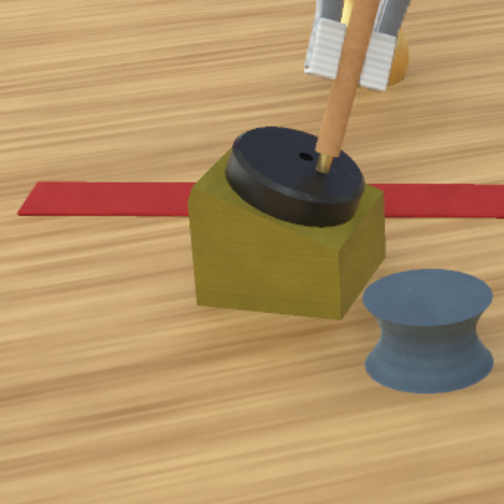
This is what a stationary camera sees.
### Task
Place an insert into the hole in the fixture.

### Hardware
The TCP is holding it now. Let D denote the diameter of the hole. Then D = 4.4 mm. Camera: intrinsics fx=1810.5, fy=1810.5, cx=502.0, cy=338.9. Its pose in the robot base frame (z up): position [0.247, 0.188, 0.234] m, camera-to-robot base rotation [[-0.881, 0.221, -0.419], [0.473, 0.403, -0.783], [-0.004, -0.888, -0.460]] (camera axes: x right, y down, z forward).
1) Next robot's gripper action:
Tilt the insert's rear end 4.4° to the right and 18.8° toward the viewer, pivoting on its leading end. Shift the insert 5.8 mm to the left and 6.9 mm away from the viewer. Then push it straight in.

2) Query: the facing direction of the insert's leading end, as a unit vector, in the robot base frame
[0.36, 0.08, -0.93]

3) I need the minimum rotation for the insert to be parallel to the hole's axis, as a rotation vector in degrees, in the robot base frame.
[-17, 5, -6]
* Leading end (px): (322, 171)
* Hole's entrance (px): (306, 156)
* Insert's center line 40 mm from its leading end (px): (357, 36)
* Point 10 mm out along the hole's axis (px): (316, 127)
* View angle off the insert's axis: 81.5°
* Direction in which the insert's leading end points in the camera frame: [-0.27, 0.94, 0.21]
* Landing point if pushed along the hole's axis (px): (321, 173)
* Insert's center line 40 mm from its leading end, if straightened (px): (364, 50)
